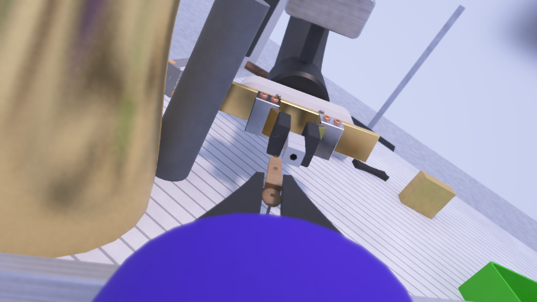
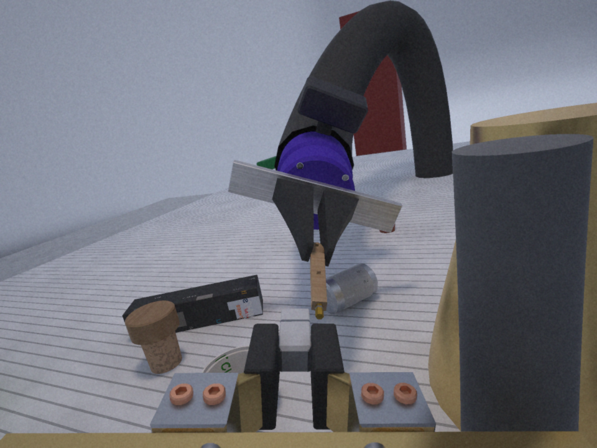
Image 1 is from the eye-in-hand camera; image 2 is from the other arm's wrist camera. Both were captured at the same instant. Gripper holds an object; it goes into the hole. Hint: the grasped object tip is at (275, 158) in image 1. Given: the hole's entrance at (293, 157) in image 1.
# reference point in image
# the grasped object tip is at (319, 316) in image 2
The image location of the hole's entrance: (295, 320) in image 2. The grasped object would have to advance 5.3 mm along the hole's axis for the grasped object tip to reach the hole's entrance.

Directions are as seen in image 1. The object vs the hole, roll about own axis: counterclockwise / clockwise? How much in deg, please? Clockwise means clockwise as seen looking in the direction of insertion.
Can't tell exactly from this view: probably between 4° clockwise and 26° counterclockwise. A closer look or another angle would help.

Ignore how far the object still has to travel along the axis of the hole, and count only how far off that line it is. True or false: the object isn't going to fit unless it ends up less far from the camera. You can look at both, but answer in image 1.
False

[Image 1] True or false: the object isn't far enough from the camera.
True

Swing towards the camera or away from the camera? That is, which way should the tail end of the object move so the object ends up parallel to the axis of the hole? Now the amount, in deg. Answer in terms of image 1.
10° away

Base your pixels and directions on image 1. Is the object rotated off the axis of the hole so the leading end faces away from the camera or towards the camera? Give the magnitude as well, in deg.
10° away

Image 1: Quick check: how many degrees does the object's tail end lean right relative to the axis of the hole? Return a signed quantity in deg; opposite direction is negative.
+1
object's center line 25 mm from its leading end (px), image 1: (273, 173)
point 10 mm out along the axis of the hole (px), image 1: (293, 165)
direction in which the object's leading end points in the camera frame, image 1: [0.05, -0.28, 0.96]
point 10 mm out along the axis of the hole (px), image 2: (295, 307)
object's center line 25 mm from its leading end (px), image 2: (318, 280)
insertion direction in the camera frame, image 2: [0.00, 0.30, -0.96]
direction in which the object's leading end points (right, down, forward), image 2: [-0.03, 0.45, -0.89]
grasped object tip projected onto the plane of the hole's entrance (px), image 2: (320, 324)
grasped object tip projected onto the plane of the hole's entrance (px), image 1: (275, 154)

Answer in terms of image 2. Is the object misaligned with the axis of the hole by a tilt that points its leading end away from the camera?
yes

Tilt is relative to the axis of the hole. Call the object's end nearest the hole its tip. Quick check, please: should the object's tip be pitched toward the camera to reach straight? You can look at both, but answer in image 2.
Yes
